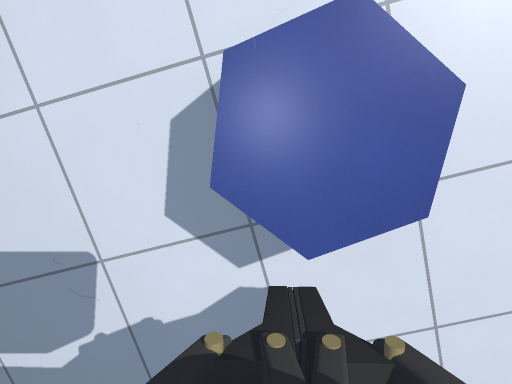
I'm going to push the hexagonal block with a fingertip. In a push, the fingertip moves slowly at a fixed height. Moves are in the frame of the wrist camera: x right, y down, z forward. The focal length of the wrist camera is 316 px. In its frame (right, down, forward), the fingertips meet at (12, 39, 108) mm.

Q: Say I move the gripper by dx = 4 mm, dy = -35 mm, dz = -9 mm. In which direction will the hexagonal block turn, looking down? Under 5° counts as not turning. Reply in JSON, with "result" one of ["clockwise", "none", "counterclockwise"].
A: {"result": "none"}
